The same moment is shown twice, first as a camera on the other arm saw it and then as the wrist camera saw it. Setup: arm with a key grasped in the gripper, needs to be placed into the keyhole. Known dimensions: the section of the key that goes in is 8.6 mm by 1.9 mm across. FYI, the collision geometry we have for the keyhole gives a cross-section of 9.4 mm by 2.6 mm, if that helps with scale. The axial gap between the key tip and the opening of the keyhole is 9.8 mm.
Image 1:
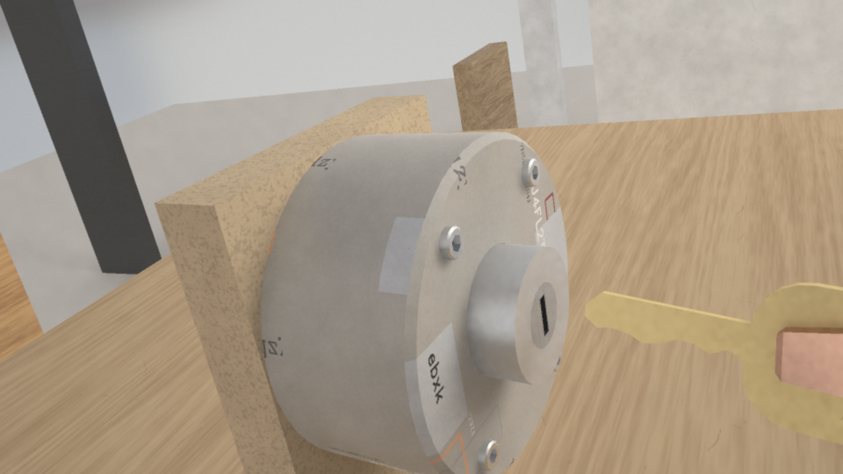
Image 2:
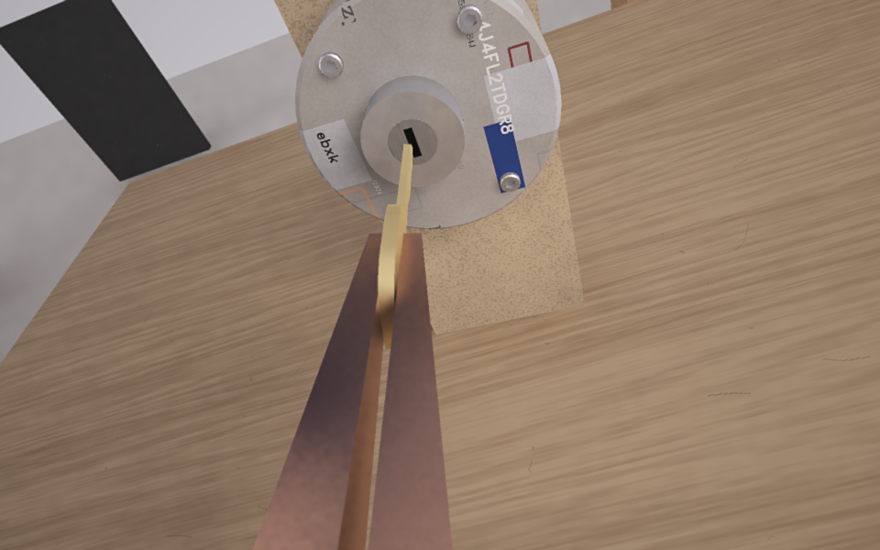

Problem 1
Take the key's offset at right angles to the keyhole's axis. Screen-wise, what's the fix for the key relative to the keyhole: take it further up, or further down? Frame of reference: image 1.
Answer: Take it further down on the screen.

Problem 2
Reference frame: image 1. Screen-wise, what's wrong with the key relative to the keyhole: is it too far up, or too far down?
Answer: It's too far up on the screen.

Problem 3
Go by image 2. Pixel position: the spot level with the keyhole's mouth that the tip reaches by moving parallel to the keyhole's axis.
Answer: [410, 134]

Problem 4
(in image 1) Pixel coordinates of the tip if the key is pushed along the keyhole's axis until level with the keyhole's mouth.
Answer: [543, 303]

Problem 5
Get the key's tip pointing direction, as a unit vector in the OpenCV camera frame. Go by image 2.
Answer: [0.02, -0.75, 0.66]

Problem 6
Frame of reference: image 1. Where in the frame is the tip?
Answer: [586, 308]

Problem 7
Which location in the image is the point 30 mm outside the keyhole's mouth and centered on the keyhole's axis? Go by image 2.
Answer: [407, 202]

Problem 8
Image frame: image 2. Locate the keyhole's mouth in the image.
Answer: [412, 142]

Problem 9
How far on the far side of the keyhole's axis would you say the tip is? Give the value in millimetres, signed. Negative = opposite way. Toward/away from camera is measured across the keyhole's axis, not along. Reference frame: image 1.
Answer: -1

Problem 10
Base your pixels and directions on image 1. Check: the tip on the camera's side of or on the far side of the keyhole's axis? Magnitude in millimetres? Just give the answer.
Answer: camera's side, 1 mm

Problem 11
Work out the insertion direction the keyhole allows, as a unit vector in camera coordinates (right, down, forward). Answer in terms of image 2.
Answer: [0.00, -0.68, 0.73]

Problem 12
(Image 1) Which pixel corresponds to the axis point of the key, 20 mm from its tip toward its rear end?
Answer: [684, 330]

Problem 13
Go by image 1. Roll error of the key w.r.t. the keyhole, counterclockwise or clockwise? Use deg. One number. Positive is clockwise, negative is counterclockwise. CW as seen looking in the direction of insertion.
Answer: 17.2

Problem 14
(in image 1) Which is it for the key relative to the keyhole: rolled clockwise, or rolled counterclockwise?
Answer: clockwise

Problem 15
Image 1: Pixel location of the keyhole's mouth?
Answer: [544, 315]

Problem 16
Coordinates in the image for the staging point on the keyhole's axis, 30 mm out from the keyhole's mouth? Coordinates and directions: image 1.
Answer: [686, 332]

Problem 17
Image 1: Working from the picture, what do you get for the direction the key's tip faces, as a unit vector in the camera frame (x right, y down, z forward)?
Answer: [-0.83, -0.16, 0.53]

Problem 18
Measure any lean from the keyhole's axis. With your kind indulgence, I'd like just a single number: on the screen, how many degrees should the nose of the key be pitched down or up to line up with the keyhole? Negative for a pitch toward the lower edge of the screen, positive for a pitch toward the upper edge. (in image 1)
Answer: -6.1°

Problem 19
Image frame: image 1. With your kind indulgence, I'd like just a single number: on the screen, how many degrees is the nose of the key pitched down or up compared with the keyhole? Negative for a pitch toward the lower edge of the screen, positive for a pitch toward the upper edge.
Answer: +6.1°

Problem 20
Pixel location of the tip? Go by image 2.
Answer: [409, 151]

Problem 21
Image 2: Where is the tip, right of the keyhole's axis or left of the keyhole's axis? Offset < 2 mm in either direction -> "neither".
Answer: neither
